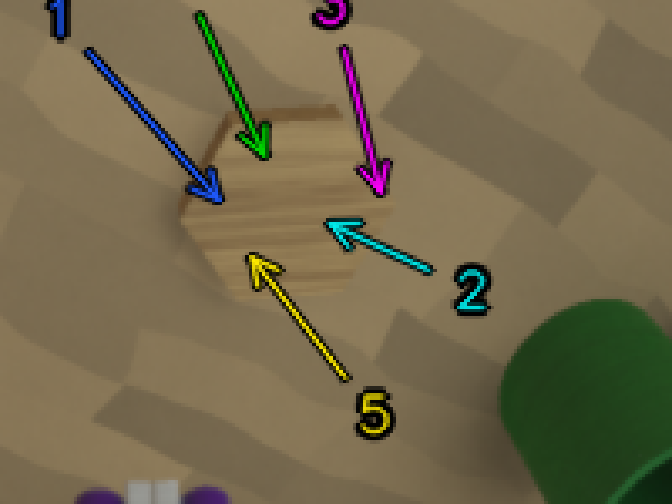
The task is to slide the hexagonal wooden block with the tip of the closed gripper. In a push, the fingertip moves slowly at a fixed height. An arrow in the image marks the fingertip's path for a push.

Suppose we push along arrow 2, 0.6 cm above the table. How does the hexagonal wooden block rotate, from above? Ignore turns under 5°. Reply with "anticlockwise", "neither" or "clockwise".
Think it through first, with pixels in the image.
The push goes from [429, 270] to [330, 223].
In the image, it goes mostly left.
The center of mass is at [286, 203].
The push's line passes through the center of mass.
Pushing left, through the center of mass, slides it with almost no turn.
Answer: neither
